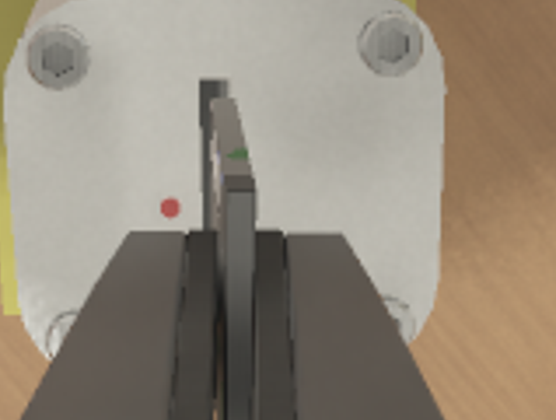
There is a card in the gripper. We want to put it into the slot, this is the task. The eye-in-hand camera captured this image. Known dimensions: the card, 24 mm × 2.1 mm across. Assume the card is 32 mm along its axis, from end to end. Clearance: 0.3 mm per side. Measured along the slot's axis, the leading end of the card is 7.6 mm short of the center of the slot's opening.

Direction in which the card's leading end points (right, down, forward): [-0.01, -0.34, 0.94]

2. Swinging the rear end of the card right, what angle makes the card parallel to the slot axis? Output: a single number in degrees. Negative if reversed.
2

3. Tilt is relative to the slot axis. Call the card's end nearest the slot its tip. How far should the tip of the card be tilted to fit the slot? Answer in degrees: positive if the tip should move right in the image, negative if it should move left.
-2°
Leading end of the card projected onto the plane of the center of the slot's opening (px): (216, 205)
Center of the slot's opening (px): (216, 205)
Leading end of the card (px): (222, 226)
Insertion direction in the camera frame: [-0.06, -0.34, 0.94]

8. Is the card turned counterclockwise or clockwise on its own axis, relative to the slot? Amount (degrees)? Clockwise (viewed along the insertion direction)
Clockwise, 2°

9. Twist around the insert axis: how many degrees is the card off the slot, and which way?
2°, clockwise
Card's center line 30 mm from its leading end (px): (237, 346)
